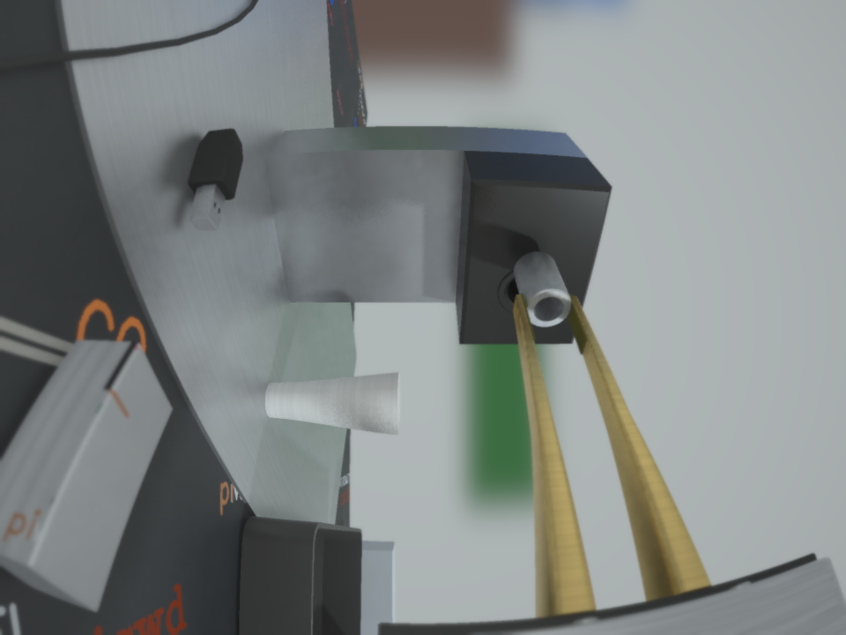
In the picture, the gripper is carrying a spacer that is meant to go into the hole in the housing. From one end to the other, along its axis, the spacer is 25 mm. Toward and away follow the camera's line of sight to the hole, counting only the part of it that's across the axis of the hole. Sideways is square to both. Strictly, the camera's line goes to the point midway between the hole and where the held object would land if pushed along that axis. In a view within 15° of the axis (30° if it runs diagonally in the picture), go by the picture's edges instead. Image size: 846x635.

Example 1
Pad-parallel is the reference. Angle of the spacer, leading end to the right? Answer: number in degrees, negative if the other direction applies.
-1
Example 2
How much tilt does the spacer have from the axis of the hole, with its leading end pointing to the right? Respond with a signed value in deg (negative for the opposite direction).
-1
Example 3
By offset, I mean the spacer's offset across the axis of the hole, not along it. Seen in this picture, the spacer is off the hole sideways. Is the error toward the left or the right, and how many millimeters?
Toward the right, 5.5 mm
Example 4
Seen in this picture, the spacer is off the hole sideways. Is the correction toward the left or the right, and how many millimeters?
Toward the left, 5.5 mm
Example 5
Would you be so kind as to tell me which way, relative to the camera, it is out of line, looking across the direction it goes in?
Toward the camera
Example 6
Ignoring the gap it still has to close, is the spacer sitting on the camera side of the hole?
Yes
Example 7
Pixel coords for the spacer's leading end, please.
(534, 270)
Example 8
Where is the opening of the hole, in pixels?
(528, 292)
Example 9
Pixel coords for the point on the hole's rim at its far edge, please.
(533, 307)
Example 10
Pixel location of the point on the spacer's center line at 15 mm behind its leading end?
(542, 292)
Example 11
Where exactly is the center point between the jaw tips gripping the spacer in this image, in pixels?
(544, 301)
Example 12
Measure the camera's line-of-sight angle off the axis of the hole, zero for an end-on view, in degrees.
38
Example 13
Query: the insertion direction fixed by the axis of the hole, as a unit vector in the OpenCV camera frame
[0.00, -0.64, 0.77]
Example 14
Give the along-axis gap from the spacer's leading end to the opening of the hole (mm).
8.8
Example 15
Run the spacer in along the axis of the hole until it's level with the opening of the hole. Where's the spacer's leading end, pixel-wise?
(530, 258)
